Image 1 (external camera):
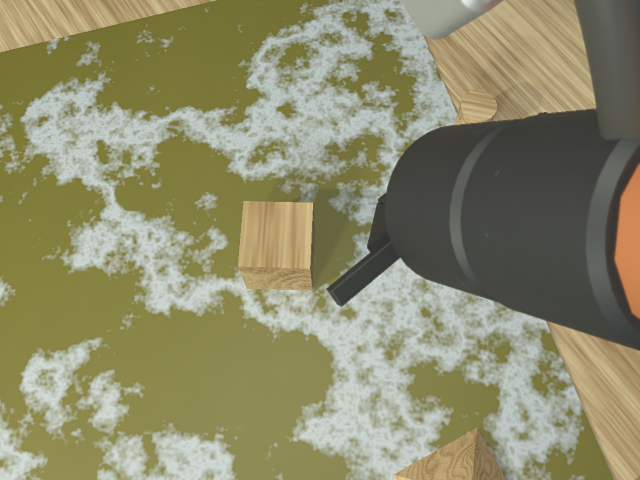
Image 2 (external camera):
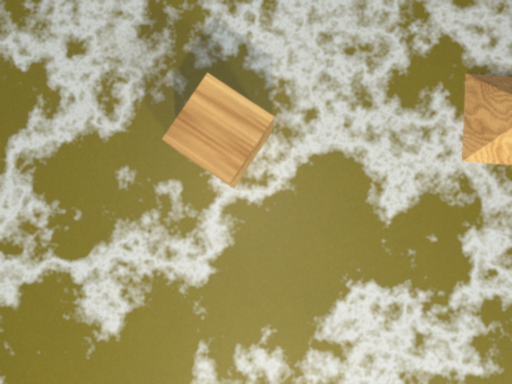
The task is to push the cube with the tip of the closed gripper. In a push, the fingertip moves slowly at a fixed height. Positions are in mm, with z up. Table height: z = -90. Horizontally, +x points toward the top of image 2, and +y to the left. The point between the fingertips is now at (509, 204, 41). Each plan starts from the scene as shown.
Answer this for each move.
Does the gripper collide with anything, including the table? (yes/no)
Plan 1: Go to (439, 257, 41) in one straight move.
no
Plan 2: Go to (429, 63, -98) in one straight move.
yes
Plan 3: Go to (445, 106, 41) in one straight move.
no
